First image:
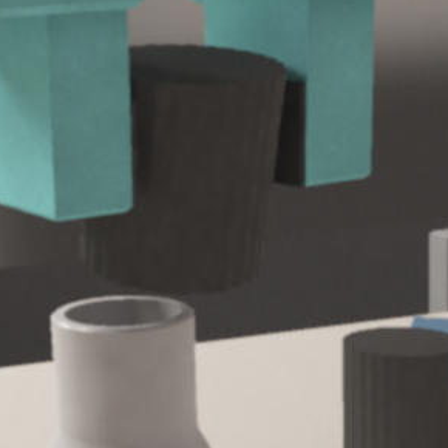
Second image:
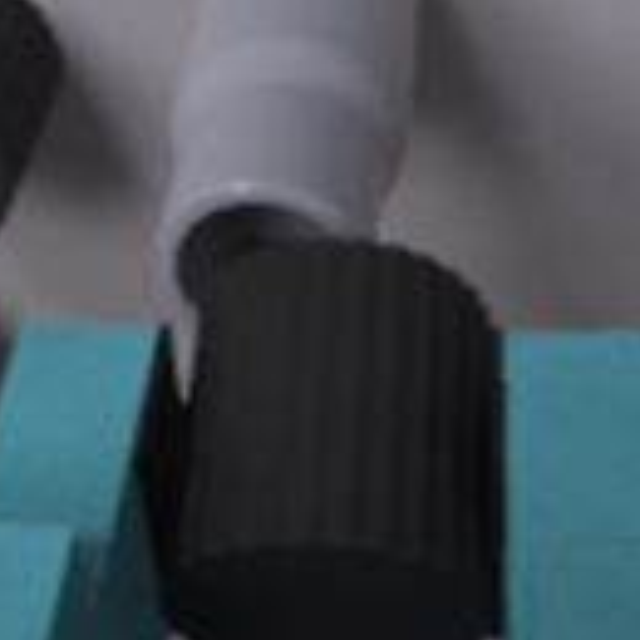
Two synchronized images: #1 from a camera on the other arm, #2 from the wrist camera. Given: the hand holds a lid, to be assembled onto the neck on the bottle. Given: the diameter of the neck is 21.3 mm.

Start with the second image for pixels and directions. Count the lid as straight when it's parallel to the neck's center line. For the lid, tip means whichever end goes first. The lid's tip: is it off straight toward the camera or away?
Toward, by 13°.
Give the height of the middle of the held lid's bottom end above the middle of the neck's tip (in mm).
7
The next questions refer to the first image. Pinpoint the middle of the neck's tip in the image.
[121, 311]
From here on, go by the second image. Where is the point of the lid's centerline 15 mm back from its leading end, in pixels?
[336, 467]
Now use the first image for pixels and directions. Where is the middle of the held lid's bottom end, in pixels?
[169, 258]
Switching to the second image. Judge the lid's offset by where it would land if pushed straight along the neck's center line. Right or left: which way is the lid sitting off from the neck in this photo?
right
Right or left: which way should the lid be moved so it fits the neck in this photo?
left
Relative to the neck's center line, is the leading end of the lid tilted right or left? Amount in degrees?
2 deg left
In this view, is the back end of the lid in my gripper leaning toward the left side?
No
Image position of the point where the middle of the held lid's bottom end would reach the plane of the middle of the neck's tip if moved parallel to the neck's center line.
[350, 280]
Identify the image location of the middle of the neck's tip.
[263, 274]
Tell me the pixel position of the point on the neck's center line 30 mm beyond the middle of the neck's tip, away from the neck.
[224, 502]
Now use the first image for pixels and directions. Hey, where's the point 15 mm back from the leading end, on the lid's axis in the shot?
[177, 163]
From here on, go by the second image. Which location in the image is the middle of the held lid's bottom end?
[345, 329]
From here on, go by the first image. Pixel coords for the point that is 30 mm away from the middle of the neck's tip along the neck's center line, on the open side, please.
[111, 112]
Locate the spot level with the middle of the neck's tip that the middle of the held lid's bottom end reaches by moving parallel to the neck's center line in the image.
[170, 304]
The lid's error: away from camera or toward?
Away from the camera.
